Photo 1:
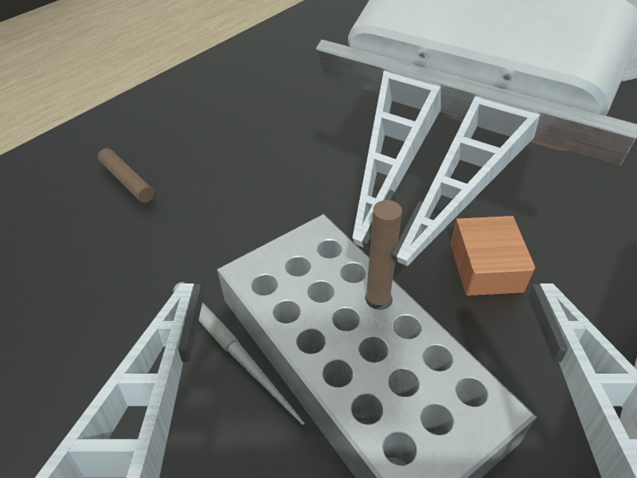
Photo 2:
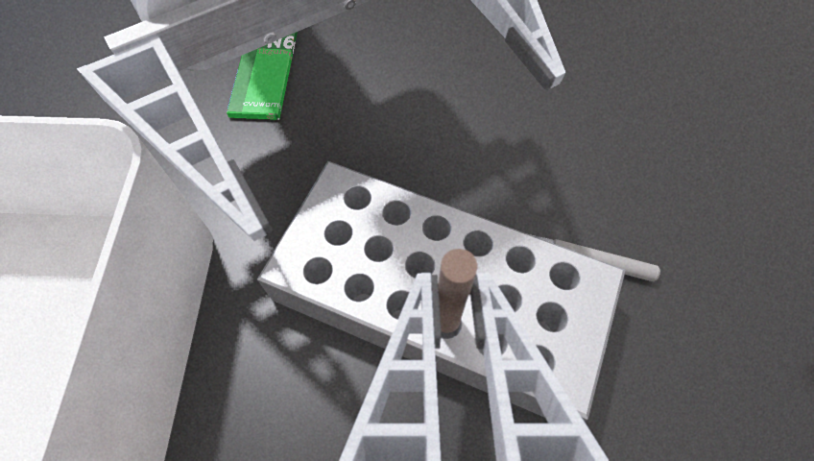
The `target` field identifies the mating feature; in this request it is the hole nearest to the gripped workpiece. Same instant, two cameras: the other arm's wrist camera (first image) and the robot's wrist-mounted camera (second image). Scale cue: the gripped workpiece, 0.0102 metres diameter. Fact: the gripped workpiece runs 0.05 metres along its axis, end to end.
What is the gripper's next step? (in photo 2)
Shift the gripped workpiece 0.7 mm nearer to the camera. Then push it straight in.
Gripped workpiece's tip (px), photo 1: [378, 295]
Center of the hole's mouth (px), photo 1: [378, 298]
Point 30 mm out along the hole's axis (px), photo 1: [384, 251]
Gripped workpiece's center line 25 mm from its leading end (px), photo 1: [382, 256]
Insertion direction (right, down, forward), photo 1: [0.02, 0.68, 0.73]
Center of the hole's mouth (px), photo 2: [445, 322]
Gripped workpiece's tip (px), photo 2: [446, 319]
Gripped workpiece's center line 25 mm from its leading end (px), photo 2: [452, 295]
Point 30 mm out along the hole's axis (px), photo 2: [452, 295]
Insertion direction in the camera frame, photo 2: [0.00, 0.45, 0.89]
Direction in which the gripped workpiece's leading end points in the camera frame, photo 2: [0.00, 0.45, 0.89]
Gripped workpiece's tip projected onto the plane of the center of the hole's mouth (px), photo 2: [446, 321]
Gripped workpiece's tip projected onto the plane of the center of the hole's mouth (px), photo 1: [377, 299]
